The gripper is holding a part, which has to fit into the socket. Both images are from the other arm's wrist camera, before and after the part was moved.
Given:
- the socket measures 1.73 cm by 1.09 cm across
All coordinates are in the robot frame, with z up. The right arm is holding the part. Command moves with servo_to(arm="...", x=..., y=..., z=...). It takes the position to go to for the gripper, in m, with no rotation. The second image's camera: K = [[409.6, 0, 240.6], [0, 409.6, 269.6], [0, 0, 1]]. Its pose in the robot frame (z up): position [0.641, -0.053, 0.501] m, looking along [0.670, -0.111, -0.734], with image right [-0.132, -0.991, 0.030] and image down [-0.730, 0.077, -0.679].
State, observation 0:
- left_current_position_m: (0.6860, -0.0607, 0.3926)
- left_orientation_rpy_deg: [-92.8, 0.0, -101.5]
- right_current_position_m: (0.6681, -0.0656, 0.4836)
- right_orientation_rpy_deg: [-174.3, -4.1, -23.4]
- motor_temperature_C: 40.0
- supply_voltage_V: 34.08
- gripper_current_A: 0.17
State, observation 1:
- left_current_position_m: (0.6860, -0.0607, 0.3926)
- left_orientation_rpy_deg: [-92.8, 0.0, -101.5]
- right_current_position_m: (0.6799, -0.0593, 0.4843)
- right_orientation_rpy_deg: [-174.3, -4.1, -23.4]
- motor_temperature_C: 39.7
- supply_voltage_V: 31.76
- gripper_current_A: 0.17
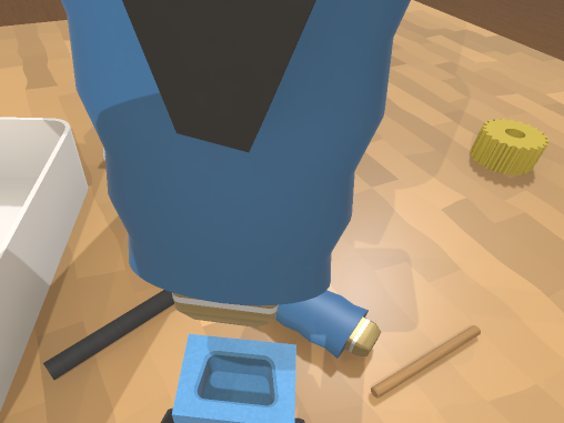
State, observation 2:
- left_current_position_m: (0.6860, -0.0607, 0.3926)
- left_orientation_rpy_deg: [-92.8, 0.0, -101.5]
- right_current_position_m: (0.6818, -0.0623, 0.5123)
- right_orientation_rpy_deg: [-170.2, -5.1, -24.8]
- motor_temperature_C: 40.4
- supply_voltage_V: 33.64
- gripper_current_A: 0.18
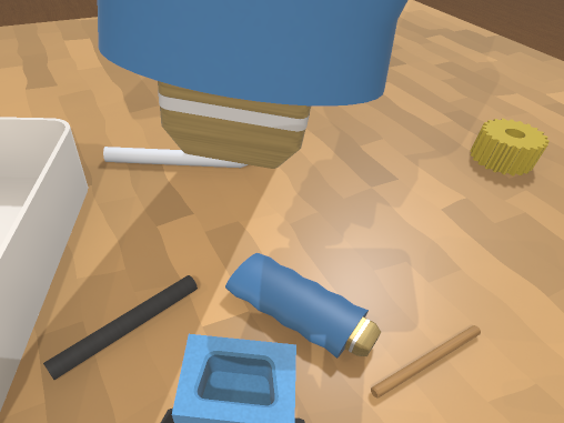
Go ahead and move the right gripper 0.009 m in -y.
servo_to(arm="right", x=0.6818, y=-0.0713, z=0.5123)
